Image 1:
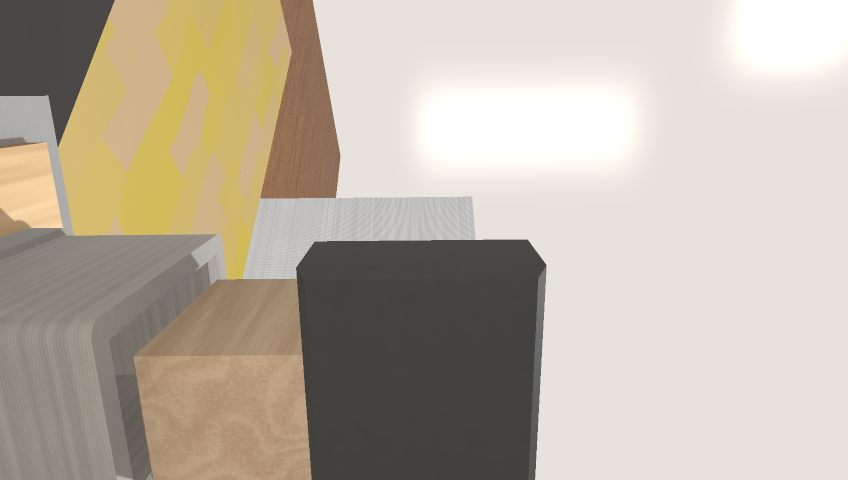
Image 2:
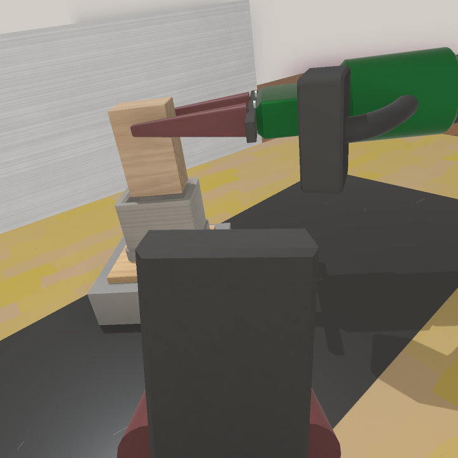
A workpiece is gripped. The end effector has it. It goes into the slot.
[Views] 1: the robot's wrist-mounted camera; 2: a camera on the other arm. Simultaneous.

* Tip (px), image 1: (187, 366)
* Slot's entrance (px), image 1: (184, 361)
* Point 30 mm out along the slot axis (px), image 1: (318, 360)
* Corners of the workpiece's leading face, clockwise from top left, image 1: (132, 357), (214, 282), (225, 372), (151, 477)
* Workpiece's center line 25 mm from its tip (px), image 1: (301, 365)
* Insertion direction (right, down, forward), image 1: [-1.00, 0.01, -0.01]
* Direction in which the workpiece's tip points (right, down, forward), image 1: [-1.00, 0.01, 0.00]
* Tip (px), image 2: (160, 188)
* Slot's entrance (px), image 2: (158, 190)
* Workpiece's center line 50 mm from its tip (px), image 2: (146, 126)
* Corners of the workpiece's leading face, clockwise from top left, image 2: (140, 184), (187, 180), (181, 193), (131, 197)
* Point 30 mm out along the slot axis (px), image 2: (149, 155)
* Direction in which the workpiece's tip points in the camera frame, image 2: [0.13, 0.87, 0.48]
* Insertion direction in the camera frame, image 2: [0.13, 0.87, 0.48]
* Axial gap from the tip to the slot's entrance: 1.5 mm
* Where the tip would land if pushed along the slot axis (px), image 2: (160, 190)
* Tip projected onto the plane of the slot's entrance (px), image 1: (180, 366)
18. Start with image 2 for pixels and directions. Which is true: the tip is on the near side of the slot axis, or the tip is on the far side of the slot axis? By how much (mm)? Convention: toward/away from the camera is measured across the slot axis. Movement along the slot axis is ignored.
Near side, 0.7 mm
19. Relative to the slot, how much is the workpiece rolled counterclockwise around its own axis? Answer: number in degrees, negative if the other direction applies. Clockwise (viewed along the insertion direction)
0.0
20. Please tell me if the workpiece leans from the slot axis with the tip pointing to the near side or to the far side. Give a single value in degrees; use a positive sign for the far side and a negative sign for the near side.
0.0
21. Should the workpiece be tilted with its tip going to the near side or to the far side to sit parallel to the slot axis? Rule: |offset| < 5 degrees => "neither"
neither
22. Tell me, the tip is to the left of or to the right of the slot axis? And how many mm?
Right, 2.1 mm
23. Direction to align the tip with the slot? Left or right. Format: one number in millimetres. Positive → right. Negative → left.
-2.1
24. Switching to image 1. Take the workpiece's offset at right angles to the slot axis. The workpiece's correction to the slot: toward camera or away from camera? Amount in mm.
Away from camera, 1.9 mm.
